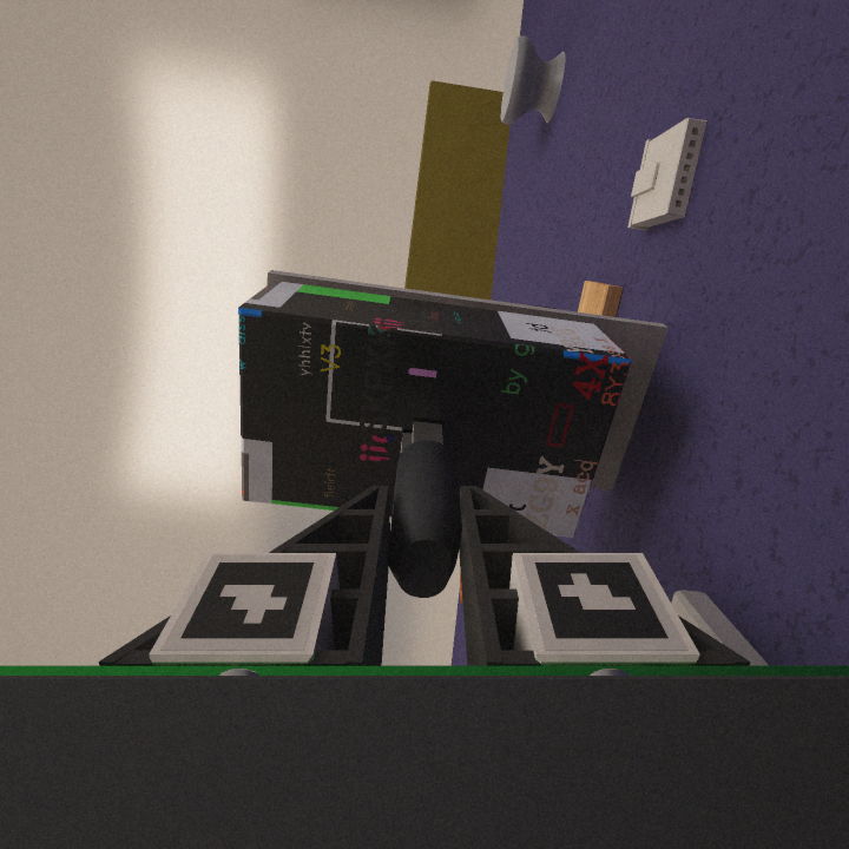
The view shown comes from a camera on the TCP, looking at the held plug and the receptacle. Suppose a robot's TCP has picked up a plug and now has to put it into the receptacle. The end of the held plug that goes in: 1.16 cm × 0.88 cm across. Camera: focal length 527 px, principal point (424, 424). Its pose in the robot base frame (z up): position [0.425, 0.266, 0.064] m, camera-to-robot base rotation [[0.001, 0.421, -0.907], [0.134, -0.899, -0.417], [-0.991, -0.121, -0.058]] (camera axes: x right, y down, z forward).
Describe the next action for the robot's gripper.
It's lined up and straight, so guide it straight in.

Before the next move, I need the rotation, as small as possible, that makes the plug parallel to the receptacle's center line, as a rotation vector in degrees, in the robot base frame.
[0, 0, 0]

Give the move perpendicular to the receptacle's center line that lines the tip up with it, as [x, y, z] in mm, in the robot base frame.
[0.0, 0.0, -0.3]
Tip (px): (424, 443)
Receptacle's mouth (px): (425, 441)
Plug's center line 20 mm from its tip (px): (424, 489)
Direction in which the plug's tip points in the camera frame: [0.00, -0.44, 0.90]
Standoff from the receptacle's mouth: 1.1 mm
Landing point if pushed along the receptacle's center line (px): (424, 441)
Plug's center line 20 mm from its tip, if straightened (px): (424, 489)
